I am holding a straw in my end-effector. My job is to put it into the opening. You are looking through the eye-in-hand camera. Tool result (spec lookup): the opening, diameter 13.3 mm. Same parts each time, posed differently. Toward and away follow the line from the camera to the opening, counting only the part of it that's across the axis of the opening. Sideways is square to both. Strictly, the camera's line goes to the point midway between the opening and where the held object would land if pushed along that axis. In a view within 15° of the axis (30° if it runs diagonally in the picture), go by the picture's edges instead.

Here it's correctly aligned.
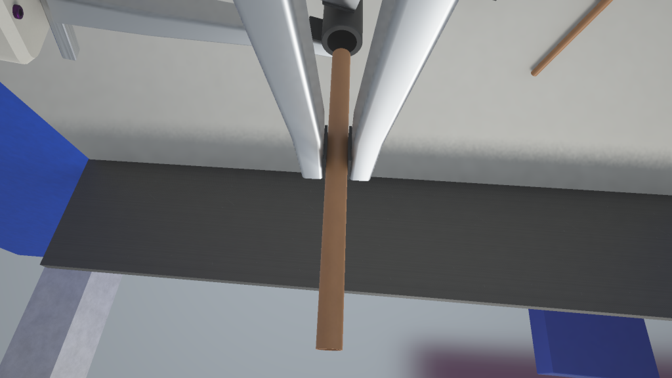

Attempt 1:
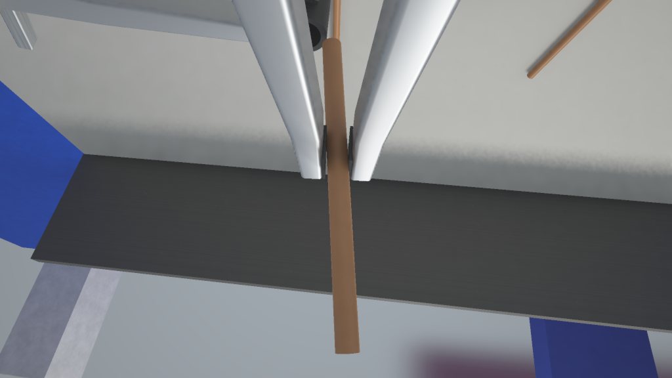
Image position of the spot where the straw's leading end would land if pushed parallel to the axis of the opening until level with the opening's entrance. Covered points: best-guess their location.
(332,37)

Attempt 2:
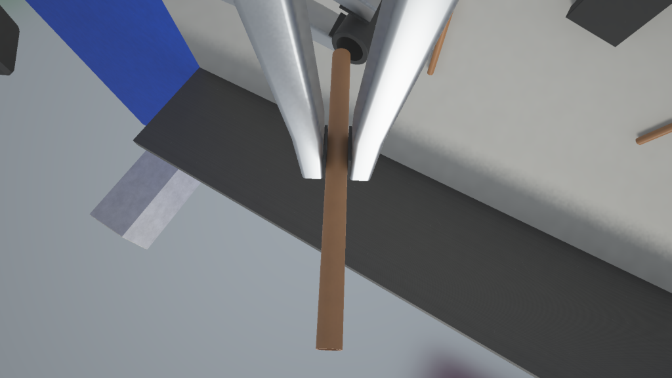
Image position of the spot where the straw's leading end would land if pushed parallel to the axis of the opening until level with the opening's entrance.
(348,45)

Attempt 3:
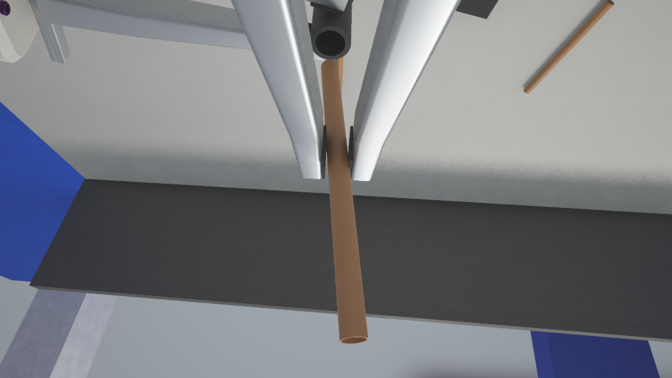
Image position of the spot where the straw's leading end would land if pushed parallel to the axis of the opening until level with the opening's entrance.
(330,56)
